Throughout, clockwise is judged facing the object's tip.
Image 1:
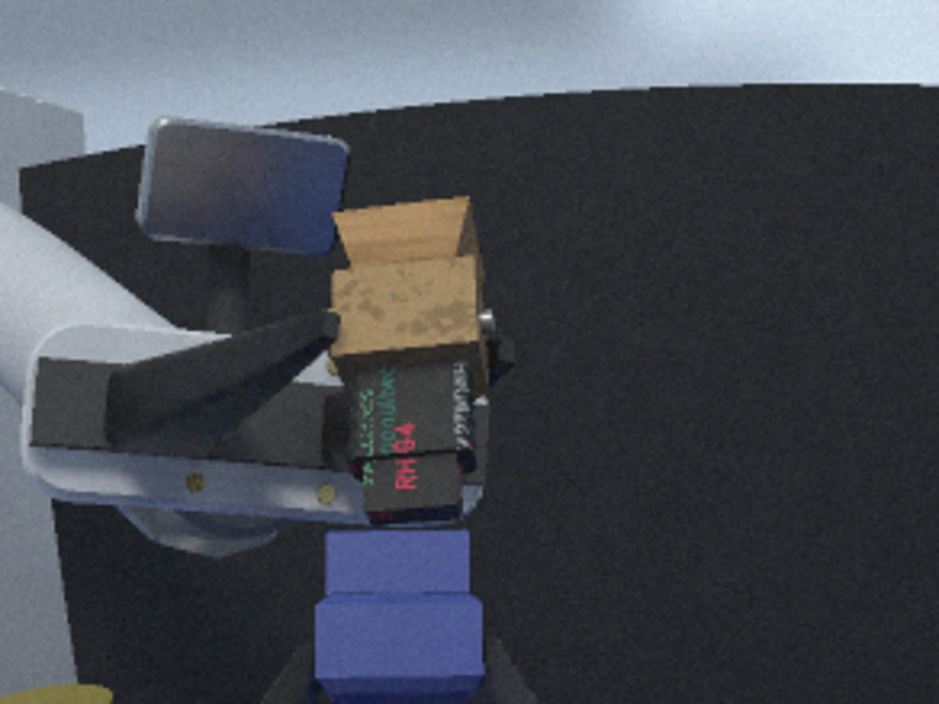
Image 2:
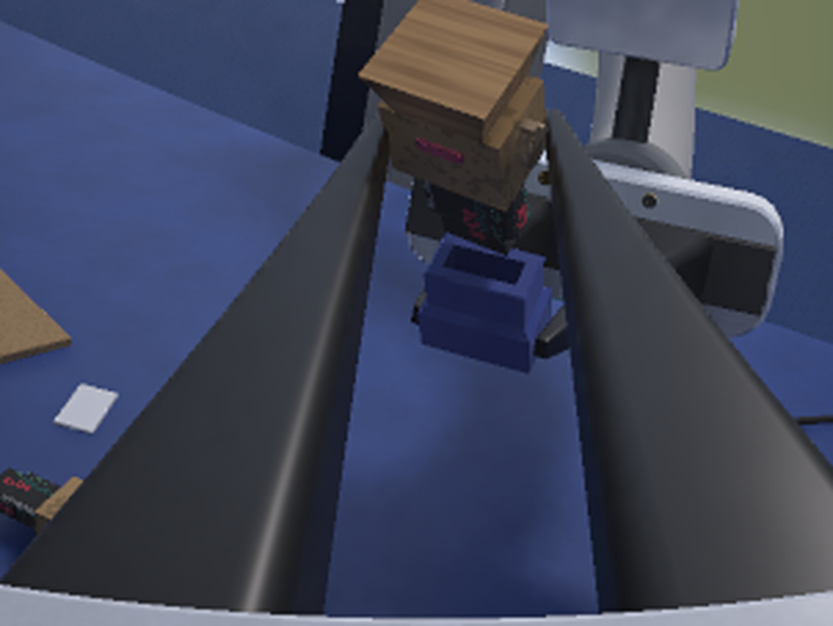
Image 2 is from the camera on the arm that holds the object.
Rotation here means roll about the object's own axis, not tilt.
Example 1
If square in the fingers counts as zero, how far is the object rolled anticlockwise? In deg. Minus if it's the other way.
+29

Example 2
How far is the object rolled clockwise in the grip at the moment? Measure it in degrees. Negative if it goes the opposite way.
-29

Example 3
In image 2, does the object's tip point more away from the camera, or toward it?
Away
